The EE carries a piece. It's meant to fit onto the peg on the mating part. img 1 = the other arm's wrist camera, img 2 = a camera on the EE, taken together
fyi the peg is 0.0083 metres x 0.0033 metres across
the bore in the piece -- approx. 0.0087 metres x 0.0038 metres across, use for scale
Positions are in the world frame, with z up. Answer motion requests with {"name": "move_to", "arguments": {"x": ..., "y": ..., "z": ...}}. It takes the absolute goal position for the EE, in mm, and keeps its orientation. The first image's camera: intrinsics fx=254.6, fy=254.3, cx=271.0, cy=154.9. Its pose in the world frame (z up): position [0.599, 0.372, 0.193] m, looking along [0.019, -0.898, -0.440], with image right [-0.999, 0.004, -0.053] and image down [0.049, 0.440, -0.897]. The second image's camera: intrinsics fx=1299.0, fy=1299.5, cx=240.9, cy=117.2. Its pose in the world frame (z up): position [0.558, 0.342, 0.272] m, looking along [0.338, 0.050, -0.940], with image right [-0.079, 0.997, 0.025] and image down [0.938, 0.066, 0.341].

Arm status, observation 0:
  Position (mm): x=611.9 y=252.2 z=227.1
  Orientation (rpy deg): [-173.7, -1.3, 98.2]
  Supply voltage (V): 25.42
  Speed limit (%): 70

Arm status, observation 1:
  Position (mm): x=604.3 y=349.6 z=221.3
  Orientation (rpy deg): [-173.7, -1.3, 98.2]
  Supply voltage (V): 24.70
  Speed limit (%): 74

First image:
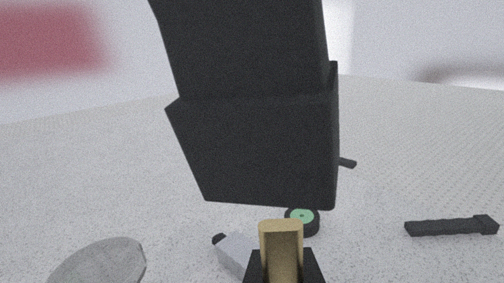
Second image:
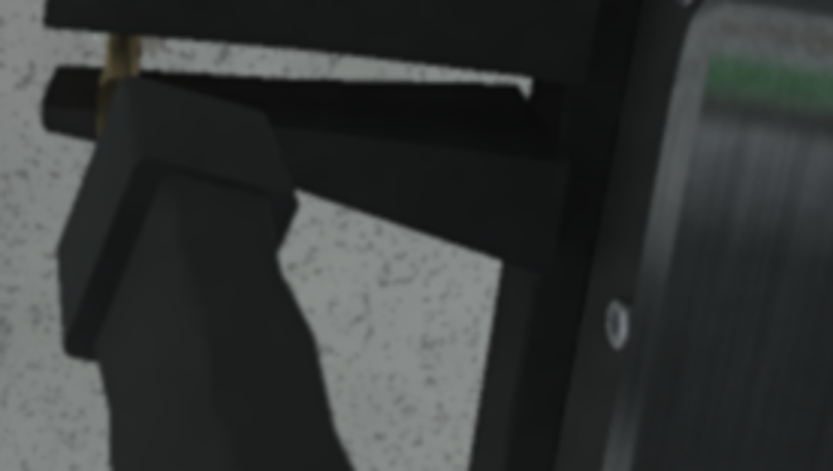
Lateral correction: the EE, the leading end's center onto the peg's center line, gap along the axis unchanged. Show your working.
Now at x=604.3 y=349.6 z=221.3
Move by x=-0.4 y=-4.2 z=0.1
x: 604.3 - 0.4 = 603.9
y: 349.6 - 4.2 = 345.4
z: 221.3 + 0.1 = 221.4
=> {"name": "move_to", "arguments": {"x": 603.9, "y": 345.4, "z": 221.4}}
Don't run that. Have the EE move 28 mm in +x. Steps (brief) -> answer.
Now at x=604.3 y=349.6 z=221.3
Move by x=28.0 y=0.0 z=0.0
x: 604.3 + 28.0 = 632.3
y: 349.6 + 0.0 = 349.6
z: 221.3 + 0.0 = 221.3
=> {"name": "move_to", "arguments": {"x": 632.3, "y": 349.6, "z": 221.3}}
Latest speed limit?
74%
